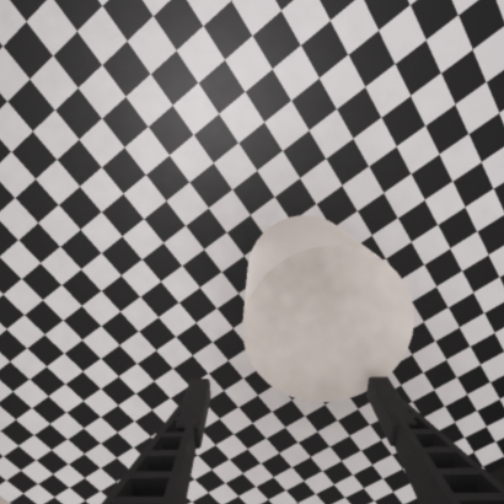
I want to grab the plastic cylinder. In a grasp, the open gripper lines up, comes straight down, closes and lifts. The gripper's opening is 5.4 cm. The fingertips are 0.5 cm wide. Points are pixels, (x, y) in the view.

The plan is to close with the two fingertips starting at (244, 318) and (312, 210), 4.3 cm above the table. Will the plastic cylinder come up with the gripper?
No
